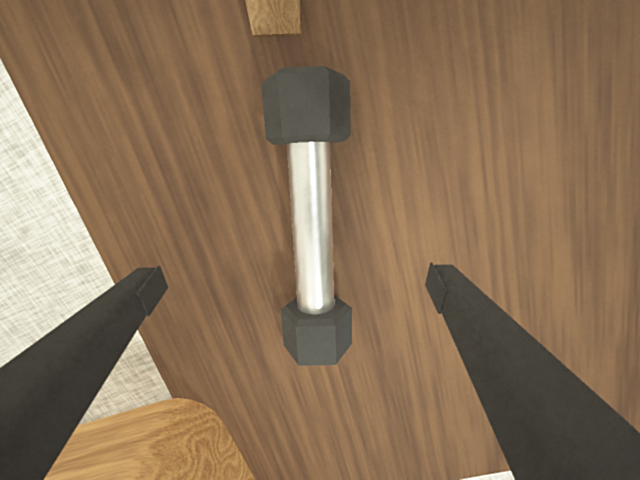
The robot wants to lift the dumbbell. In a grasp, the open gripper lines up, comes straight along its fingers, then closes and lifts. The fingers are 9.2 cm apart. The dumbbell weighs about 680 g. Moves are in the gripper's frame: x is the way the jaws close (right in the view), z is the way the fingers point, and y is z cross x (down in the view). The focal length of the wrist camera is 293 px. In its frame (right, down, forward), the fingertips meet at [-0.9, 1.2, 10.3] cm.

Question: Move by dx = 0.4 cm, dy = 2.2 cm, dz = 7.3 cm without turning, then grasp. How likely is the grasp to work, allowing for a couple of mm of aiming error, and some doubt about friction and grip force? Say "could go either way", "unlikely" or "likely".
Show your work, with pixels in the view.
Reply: Open fingertips: [237, 228] and [390, 227]
Their height above the table: 2.0 cm
Way in: clear.
The fingers overlap it by 1.4 cm from their tips.
Width at the pads: 2.3 cm
Once gripped, the pads press on it head-on.
Weight: about 680 g
Center of mass: [312, 230]
The pads can hold that.
Answer: likely

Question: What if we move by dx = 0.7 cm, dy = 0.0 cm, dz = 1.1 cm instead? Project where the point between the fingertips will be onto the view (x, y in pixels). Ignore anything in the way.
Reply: [315, 256]

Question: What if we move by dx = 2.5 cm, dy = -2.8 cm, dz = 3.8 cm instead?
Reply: [358, 162]

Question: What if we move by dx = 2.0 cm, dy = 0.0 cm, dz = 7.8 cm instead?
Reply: [339, 190]

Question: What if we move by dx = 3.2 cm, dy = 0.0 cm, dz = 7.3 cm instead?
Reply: [361, 193]
